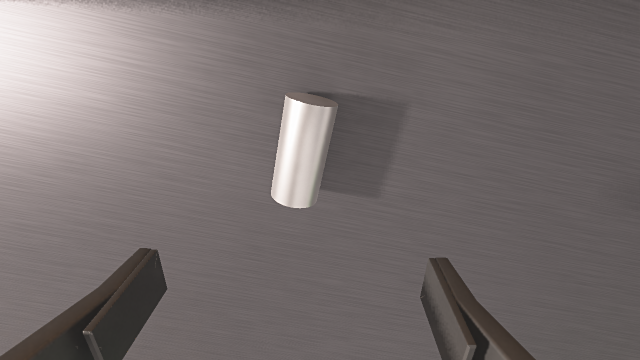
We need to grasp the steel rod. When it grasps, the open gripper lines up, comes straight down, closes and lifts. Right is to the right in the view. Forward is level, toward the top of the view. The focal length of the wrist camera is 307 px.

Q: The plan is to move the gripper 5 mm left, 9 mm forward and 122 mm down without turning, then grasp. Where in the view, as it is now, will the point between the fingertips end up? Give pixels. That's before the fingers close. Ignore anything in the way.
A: [303, 140]

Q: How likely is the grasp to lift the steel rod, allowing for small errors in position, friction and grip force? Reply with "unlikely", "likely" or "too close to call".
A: likely
